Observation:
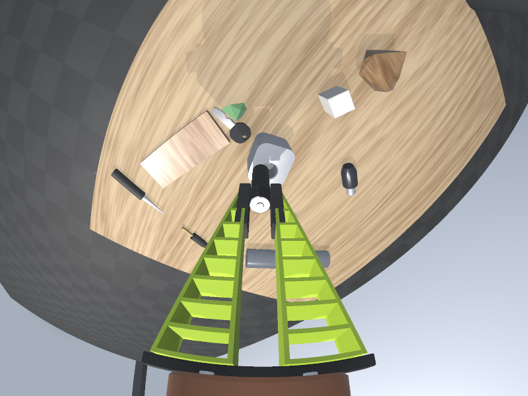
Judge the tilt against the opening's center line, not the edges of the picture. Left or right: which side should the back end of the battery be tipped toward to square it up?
Right
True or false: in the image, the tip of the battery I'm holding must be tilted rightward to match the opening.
False
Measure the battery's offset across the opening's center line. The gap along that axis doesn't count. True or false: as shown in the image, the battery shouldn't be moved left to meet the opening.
True
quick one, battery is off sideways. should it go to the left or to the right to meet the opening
to the right
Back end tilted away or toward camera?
toward
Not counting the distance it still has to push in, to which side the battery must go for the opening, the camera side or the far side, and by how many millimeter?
To the far side, 3.0 mm.
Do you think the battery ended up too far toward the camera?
Yes
